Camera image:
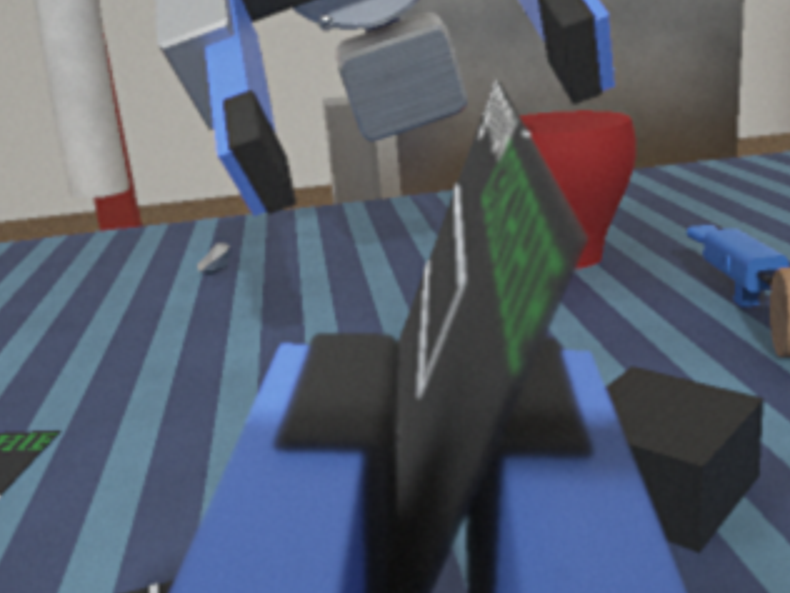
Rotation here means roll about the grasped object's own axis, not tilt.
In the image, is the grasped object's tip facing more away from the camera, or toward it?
Away

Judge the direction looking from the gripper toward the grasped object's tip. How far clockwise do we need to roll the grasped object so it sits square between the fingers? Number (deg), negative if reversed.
-19
